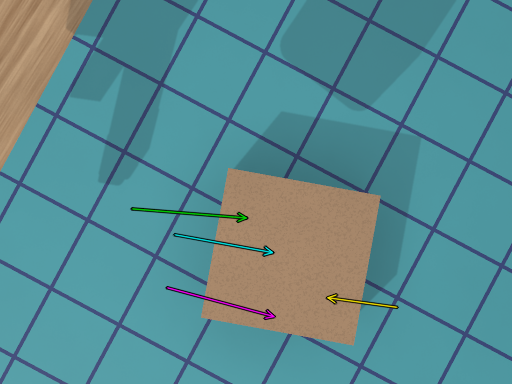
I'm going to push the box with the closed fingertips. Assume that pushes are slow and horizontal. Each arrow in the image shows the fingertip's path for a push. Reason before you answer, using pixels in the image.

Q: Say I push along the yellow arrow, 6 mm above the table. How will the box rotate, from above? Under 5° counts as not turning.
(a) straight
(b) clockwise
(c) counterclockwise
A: Center of mass: (288, 253)
Path: (396, 307) to (327, 297)
Looking along the push, its line passes 21 mm left of the center of mass.
Pushing on the left turns it clockwise.
Answer: b
